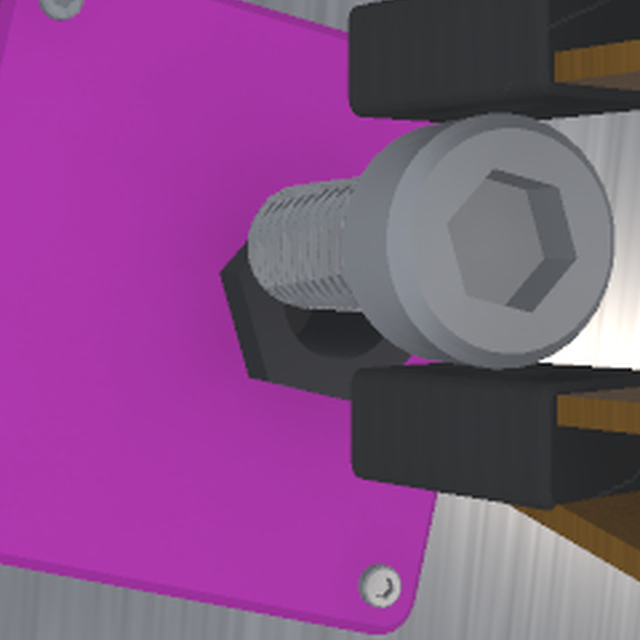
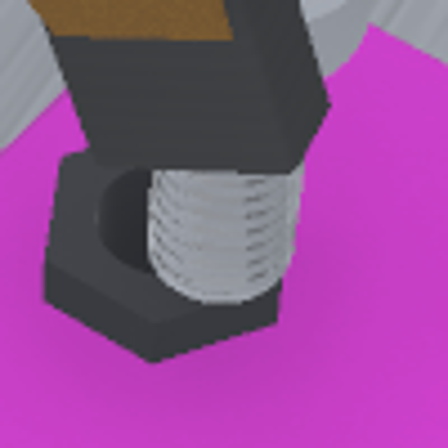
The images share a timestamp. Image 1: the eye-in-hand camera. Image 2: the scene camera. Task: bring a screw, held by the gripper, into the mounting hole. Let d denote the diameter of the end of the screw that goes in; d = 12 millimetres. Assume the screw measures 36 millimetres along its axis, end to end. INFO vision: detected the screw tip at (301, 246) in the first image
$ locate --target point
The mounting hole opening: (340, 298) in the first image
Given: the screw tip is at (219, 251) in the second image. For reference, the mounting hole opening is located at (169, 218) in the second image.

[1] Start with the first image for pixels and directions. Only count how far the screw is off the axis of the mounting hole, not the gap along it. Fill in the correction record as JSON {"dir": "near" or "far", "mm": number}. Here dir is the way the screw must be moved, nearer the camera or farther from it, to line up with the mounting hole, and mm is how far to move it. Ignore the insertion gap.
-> {"dir": "far", "mm": 6}

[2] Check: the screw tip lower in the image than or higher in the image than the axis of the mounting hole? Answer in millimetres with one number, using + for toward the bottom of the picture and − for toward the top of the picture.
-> -5
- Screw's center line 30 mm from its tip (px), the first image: (470, 242)
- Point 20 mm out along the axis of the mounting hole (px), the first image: (444, 304)
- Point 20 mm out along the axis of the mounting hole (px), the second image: (185, 45)
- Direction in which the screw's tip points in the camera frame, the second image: [0.05, 0.50, 0.87]
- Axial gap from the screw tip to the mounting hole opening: 4 mm
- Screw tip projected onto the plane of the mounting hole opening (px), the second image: (215, 286)
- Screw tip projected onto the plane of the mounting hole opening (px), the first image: (283, 246)
